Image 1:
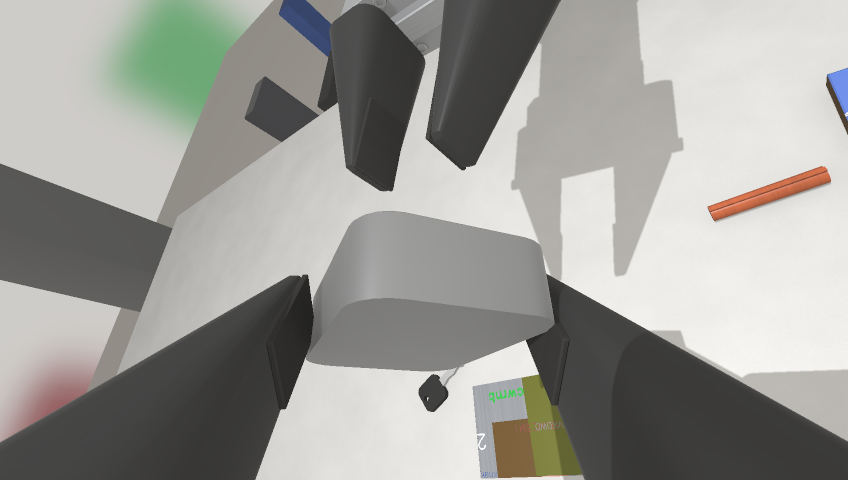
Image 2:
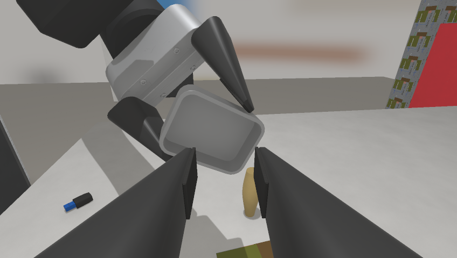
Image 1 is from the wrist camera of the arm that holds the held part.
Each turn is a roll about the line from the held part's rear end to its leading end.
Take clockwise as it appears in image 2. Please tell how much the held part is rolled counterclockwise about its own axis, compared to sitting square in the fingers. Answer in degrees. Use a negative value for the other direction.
22.2
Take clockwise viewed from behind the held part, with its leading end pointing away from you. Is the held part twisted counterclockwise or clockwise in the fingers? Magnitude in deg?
clockwise, 22.2°
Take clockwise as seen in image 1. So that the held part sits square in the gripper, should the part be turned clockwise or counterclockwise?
counterclockwise
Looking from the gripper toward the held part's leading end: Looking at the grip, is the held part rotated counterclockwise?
no
